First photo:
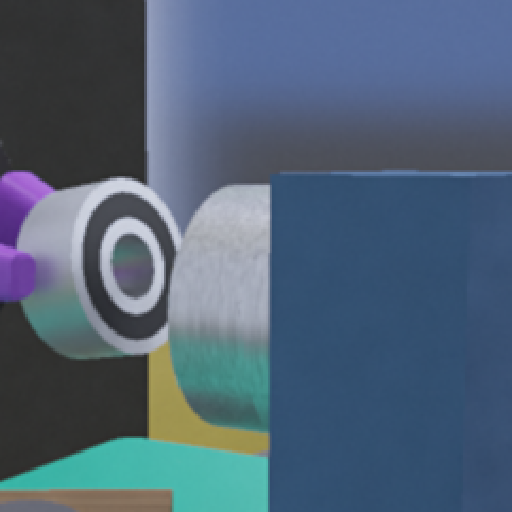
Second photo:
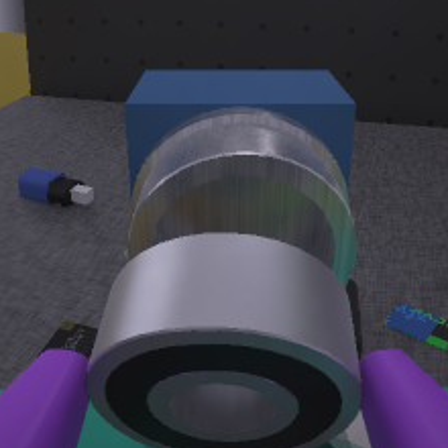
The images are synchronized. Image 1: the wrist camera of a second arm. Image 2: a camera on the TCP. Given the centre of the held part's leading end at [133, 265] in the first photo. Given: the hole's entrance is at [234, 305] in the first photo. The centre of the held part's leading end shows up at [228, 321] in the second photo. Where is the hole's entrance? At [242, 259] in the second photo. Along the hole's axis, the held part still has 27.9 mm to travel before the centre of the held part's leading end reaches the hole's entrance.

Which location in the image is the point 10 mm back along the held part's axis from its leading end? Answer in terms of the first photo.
[99, 271]
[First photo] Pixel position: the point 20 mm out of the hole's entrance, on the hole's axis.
[154, 299]
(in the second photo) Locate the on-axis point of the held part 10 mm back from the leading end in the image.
[225, 372]
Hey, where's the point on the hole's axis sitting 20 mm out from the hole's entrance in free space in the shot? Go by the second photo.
[246, 320]
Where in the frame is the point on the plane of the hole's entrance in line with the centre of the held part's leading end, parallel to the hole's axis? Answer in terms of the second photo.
[227, 233]
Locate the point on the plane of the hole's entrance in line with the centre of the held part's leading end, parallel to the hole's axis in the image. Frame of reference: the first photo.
[242, 272]
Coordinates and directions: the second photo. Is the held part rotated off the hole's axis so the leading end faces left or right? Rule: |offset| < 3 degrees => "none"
right
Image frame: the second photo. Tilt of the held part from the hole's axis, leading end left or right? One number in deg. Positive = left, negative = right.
-4
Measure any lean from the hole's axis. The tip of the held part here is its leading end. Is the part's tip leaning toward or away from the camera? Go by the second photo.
It's leaning toward the camera.
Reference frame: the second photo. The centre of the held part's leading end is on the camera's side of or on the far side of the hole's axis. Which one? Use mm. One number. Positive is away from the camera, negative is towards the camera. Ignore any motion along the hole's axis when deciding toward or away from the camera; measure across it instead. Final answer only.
-7
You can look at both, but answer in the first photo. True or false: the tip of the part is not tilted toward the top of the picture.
False
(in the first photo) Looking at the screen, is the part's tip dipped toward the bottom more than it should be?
No
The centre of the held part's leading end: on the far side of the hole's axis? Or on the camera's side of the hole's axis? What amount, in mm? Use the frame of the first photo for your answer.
2 mm to the far side
